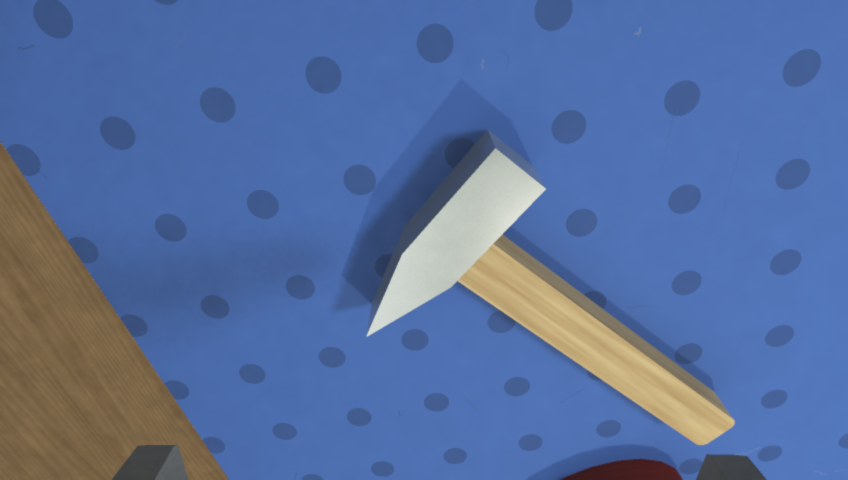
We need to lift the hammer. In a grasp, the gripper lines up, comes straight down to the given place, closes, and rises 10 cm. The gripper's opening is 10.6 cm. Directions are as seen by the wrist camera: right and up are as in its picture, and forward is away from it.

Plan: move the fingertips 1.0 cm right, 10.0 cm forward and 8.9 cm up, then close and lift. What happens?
It slips out as the fingers close.

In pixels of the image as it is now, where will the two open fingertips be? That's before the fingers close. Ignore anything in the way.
[326, 131] and [587, 137]

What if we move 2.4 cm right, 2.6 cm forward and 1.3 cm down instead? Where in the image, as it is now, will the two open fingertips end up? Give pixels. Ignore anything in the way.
[327, 467] and [737, 474]
